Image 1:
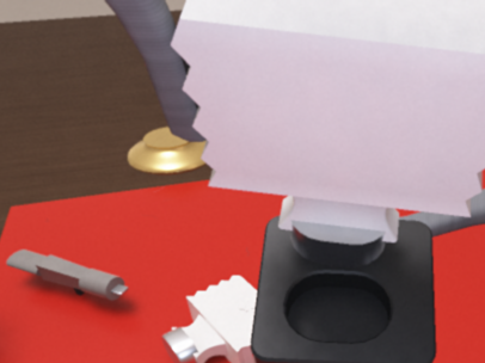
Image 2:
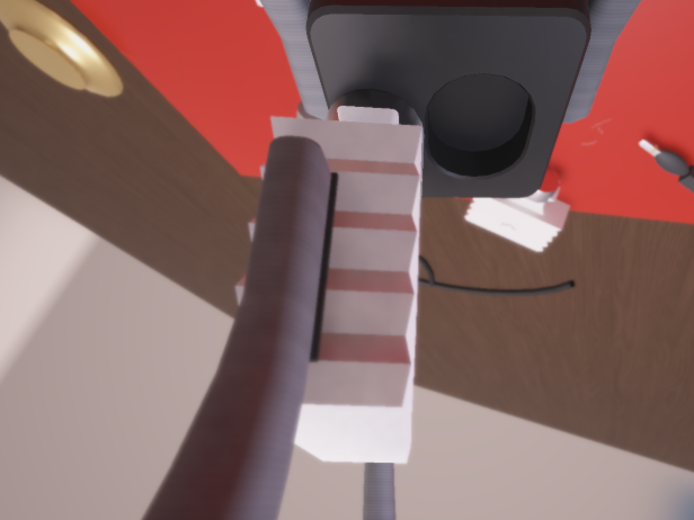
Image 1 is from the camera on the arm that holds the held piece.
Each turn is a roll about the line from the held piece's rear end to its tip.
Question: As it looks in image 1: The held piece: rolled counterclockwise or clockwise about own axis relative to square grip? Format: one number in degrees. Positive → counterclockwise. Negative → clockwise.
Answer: -4
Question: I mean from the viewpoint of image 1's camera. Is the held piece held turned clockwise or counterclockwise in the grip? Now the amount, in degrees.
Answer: 4° clockwise
